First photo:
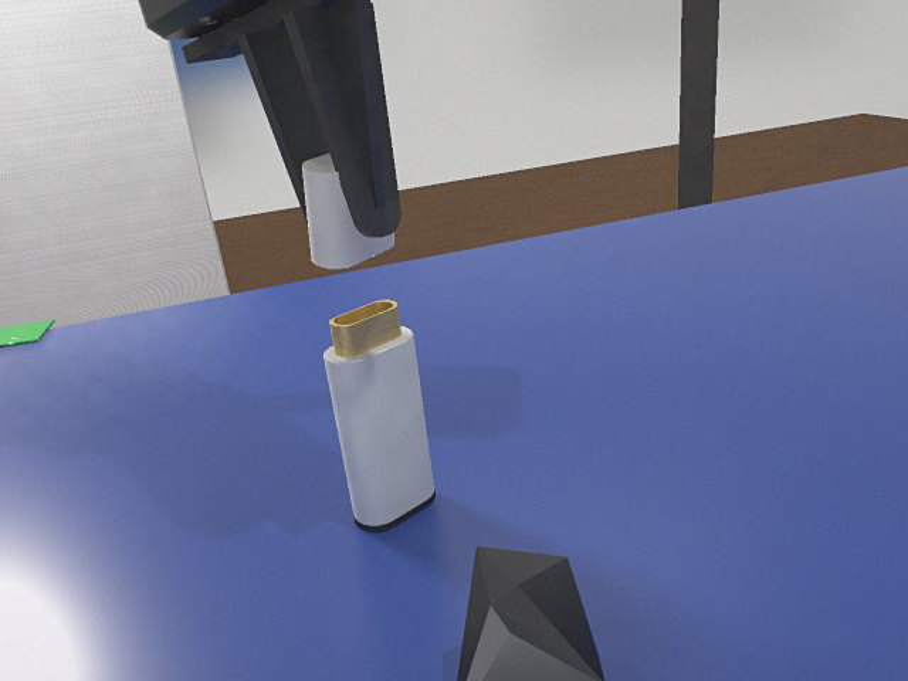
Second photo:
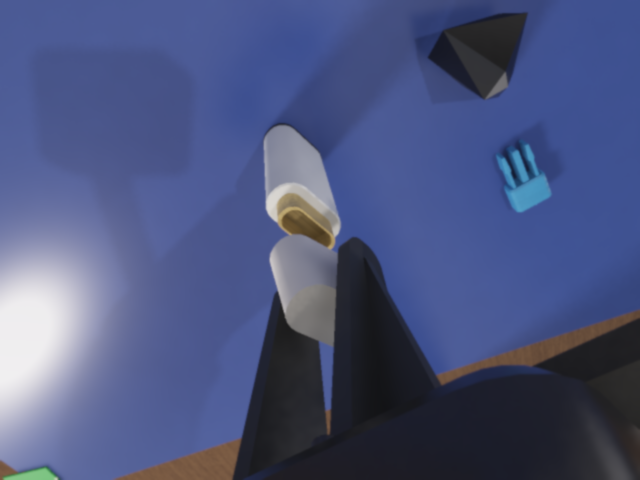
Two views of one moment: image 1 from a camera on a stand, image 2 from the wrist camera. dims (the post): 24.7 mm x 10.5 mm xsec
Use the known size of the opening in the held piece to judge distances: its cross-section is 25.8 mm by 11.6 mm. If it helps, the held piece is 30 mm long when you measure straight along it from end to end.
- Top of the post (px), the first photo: (363,312)
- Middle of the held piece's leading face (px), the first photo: (354,251)
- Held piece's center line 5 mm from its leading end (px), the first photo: (353,236)
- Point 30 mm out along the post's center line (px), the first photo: (349,223)
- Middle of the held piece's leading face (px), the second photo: (312,265)
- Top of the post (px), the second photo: (307,231)
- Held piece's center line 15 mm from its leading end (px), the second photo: (323,290)
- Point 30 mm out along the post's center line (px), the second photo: (316,283)
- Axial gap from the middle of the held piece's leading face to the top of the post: 20.9 mm
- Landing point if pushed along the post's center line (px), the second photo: (306,231)
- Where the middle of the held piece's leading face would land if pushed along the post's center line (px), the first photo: (364,312)
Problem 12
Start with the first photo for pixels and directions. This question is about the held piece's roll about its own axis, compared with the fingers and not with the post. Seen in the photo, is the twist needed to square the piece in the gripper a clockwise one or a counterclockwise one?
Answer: It's a clockwise twist.
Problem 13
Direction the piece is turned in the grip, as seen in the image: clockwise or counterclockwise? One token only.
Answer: counterclockwise
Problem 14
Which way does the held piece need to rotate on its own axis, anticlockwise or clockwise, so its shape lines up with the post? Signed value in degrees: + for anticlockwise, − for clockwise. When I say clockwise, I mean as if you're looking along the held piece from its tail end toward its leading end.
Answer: -9
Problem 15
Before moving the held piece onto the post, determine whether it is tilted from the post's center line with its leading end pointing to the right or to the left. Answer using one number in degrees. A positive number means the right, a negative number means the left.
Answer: -5
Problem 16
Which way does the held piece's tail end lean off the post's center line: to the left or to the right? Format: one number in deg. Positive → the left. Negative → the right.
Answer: -5
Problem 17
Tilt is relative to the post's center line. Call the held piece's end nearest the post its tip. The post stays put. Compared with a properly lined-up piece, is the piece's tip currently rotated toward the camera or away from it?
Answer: The tip is rotated 8° away from the camera.
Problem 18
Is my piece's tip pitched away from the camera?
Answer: Yes.
